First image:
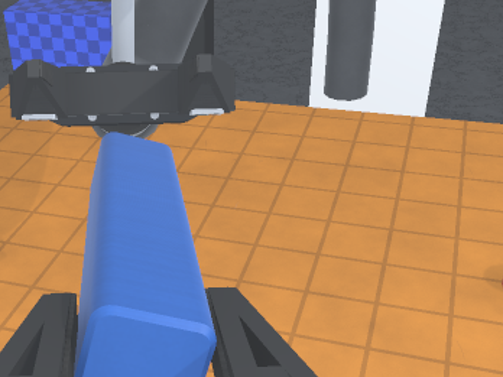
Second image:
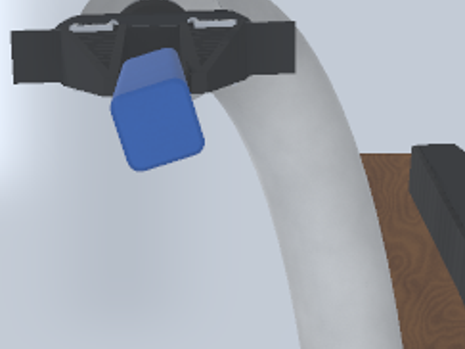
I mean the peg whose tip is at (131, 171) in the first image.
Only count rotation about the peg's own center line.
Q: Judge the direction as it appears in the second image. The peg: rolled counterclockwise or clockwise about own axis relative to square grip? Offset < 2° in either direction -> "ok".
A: counterclockwise
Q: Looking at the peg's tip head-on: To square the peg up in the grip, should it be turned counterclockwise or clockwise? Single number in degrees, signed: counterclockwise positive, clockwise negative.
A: -15
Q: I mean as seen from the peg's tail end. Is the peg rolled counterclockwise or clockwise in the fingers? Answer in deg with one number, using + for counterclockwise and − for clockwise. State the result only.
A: -15
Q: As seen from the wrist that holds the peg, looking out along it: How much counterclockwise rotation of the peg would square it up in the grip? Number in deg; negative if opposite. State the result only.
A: 15
